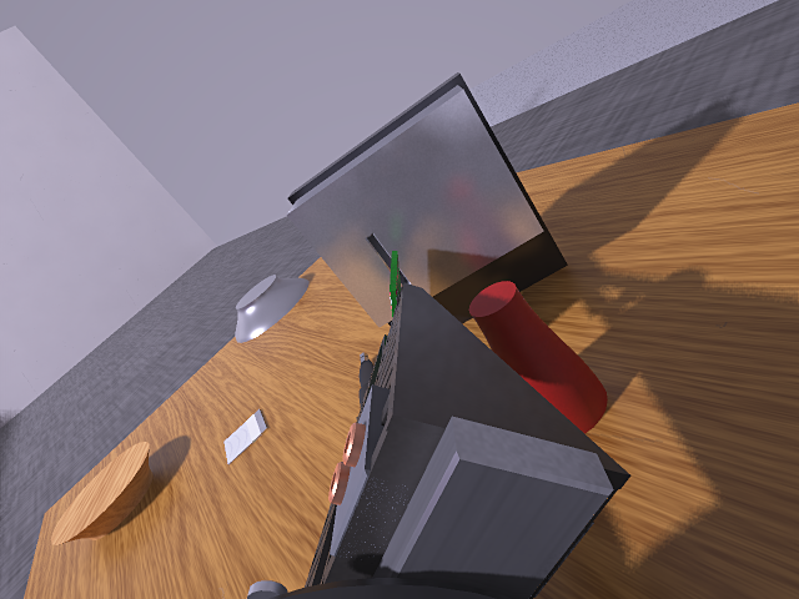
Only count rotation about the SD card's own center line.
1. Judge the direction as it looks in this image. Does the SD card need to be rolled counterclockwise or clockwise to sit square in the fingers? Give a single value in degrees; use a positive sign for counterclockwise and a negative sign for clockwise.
-23
